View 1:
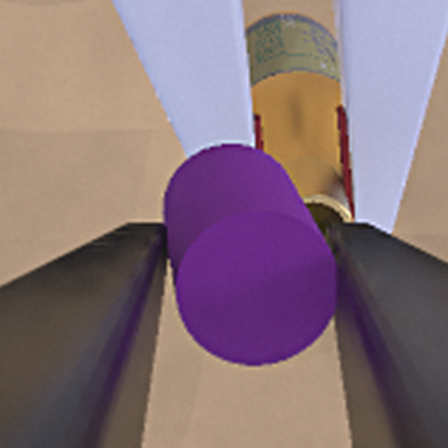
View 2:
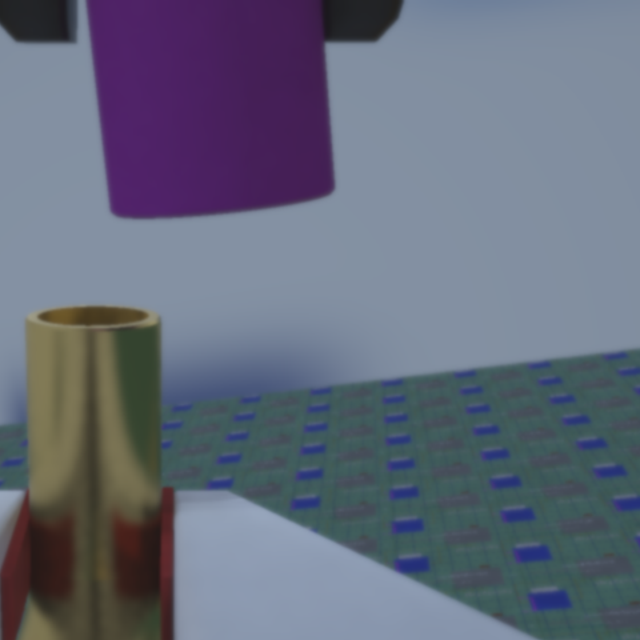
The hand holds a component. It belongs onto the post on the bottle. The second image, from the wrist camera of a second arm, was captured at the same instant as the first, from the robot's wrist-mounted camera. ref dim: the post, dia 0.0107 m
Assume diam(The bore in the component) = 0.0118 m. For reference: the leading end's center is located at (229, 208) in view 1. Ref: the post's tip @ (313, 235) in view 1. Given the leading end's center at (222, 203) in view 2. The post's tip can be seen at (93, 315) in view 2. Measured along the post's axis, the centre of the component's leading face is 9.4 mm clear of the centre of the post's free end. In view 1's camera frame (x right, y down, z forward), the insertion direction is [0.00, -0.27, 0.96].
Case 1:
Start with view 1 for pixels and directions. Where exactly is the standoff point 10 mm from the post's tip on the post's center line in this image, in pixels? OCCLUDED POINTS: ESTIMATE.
(317, 260)
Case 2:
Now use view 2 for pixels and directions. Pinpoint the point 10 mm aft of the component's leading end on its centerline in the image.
(208, 57)
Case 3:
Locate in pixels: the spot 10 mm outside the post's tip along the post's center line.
(91, 186)
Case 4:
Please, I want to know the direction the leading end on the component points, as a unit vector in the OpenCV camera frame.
[0.11, 0.97, 0.23]
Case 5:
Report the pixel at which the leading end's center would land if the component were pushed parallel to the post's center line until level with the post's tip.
(221, 334)
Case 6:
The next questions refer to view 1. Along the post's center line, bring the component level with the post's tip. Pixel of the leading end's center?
(230, 187)
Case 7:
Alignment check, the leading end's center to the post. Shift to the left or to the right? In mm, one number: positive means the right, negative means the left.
+9.9
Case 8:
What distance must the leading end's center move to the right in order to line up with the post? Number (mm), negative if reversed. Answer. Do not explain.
+9.9
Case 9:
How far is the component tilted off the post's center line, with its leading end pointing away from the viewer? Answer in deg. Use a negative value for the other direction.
0.0
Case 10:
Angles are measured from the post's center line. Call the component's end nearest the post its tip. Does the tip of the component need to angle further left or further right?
Further right
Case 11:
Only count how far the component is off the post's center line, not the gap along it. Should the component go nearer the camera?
No
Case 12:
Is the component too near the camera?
Yes
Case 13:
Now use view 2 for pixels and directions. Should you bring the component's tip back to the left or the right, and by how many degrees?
The left, 6.1°
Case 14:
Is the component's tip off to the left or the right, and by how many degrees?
The right, 6.1°
